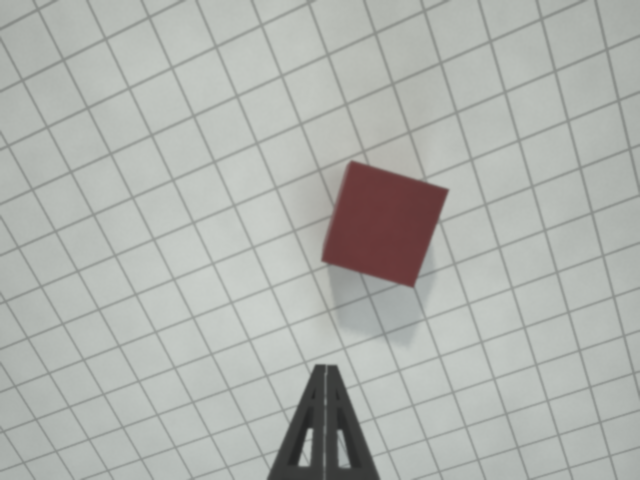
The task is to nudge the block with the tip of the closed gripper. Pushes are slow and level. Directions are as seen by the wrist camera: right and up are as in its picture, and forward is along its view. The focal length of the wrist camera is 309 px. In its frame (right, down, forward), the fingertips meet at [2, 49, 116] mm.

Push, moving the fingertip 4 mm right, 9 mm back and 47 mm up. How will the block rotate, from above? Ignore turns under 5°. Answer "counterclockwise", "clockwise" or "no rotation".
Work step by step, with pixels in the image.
The push goes from [326, 369] to [339, 245].
In the image, it goes mostly up.
The center of mass is at [376, 221].
The push's line passes left of the center of mass.
Pushing up, left of the center of mass, turns it clockwise.
Answer: clockwise

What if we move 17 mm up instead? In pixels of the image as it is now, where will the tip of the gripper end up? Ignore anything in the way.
[326, 324]
